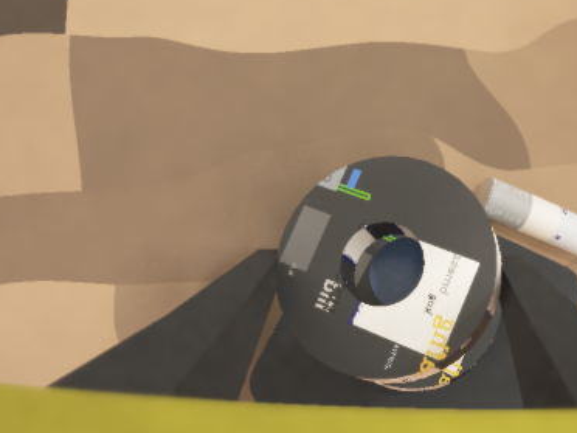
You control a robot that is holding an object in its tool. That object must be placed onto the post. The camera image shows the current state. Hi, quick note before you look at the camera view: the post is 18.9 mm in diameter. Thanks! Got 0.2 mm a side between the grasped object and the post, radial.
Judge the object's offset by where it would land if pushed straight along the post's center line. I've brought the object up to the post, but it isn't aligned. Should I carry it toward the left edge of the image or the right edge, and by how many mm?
The right edge, 3.1 mm
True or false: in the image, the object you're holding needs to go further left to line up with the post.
False
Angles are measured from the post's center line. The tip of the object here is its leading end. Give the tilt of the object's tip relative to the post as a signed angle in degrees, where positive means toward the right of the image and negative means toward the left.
+10°
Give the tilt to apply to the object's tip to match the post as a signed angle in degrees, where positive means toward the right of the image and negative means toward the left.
-10°
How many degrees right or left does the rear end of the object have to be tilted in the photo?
10° right.
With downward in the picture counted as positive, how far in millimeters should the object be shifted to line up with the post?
-1.5 mm
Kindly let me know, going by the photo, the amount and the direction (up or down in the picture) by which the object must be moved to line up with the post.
Up, 1.5 mm
